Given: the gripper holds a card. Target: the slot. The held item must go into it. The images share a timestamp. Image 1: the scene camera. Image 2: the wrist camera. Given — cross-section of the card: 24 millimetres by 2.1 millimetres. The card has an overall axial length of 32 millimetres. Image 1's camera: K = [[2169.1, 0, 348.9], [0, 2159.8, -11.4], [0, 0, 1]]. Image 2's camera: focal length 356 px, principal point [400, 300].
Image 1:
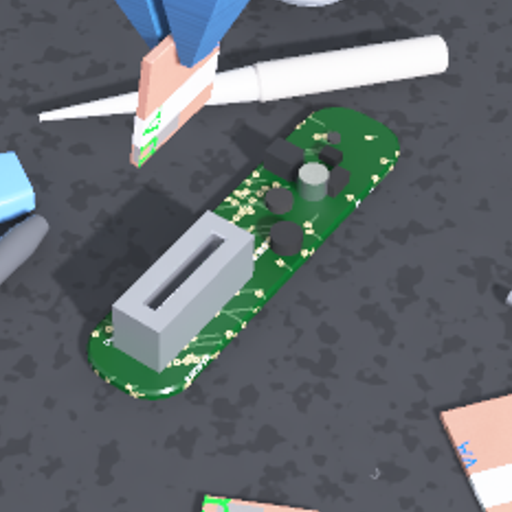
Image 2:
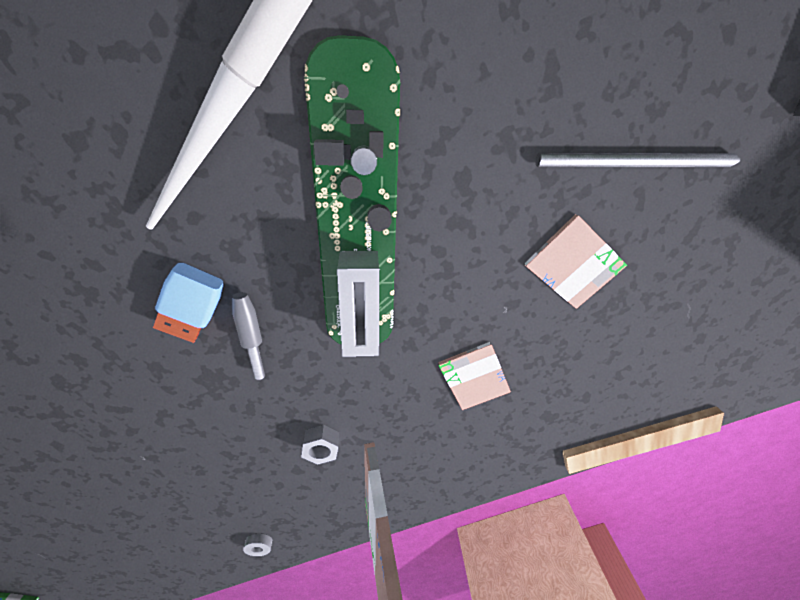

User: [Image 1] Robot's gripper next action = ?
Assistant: Tilt the card's tail end 5° left and 6° to the far side, pivoting on its leading end. Shift the card 2.8 mm right and 7.9 mm to the far side. Then push it straight in.
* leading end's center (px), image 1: [171, 129]
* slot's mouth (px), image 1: [184, 269]
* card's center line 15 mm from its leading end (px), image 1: [177, 82]
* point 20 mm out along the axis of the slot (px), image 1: [184, 208]
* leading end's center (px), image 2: [369, 476]
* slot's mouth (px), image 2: [359, 315]
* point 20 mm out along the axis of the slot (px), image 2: [358, 354]
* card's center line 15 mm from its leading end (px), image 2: [381, 551]
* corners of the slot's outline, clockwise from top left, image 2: [353, 282], [364, 282], [365, 345], [355, 346]
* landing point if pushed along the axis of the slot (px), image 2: [367, 334]
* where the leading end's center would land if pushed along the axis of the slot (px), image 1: [171, 297]
